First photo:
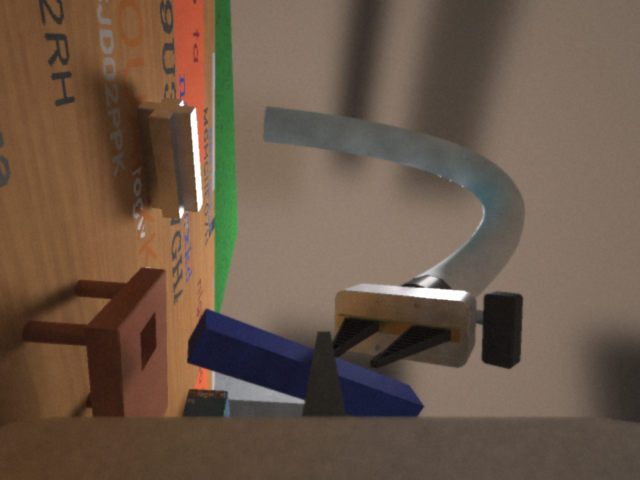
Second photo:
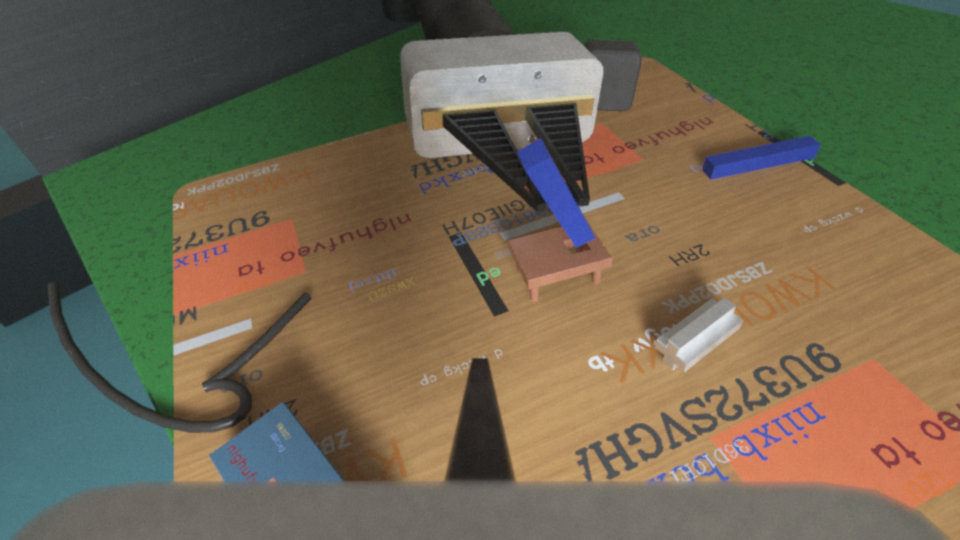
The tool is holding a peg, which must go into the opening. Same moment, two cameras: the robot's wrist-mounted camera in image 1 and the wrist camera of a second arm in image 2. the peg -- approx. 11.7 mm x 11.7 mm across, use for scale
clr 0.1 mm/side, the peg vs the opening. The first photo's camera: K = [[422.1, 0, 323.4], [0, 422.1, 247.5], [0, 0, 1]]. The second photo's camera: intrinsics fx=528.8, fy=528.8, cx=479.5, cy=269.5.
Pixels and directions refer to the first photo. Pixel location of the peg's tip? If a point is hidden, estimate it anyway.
(196, 334)
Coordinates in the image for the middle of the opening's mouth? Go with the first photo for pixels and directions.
(148, 340)
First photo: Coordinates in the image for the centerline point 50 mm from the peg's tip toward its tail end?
(339, 384)
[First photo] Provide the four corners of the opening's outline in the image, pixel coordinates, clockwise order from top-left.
(155, 310), (156, 347), (141, 372), (140, 332)
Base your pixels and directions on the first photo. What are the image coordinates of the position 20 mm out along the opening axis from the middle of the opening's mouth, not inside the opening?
(223, 345)
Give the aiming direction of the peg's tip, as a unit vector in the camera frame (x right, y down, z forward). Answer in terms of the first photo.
[-0.83, -0.41, -0.39]
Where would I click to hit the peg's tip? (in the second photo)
(581, 234)
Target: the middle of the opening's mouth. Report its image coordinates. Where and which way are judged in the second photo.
(577, 245)
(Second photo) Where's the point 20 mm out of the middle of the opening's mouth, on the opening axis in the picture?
(579, 218)
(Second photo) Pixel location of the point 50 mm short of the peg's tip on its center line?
(554, 189)
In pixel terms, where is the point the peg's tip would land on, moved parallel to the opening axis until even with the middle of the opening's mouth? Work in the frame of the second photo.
(580, 249)
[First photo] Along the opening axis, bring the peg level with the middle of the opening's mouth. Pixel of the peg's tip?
(154, 331)
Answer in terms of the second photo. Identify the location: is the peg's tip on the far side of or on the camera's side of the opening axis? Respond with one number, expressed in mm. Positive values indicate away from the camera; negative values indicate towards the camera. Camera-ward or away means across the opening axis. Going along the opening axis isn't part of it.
-3.8
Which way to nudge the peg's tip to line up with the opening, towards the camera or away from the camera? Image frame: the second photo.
Away
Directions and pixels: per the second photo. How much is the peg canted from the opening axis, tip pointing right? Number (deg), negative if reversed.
+17
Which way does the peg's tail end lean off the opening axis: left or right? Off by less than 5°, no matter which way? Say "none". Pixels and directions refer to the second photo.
Left
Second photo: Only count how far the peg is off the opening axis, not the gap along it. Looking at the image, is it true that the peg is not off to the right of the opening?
No
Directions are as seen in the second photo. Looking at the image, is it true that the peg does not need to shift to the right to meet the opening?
Yes
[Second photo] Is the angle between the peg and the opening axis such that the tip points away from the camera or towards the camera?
Away
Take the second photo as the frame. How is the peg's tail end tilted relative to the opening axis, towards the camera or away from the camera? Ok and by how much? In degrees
Towards, 22°
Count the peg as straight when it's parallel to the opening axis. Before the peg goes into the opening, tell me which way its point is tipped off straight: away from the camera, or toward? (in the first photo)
Toward
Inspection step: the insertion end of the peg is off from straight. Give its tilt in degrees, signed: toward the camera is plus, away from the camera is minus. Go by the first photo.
24°
